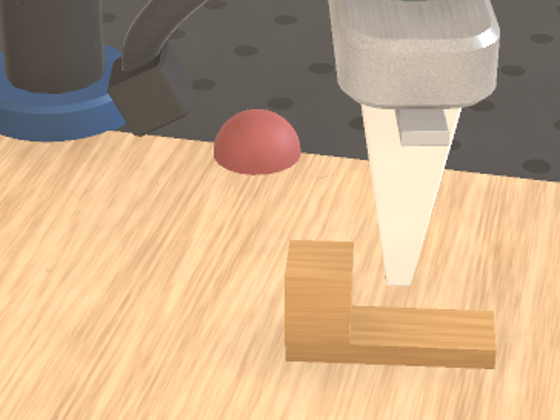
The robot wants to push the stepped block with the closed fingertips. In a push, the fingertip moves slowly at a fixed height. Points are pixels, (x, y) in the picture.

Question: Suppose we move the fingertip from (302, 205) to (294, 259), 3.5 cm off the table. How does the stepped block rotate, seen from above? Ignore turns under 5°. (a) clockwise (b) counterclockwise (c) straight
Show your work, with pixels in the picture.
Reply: In the picture, it goes mostly down.
The center of mass is at (355, 313). Projected to the push's height, it's at (356, 277).
The push's line passes left of the center of mass.
Pushing down, left of the center of mass, turns it counterclockwise.
Answer: b
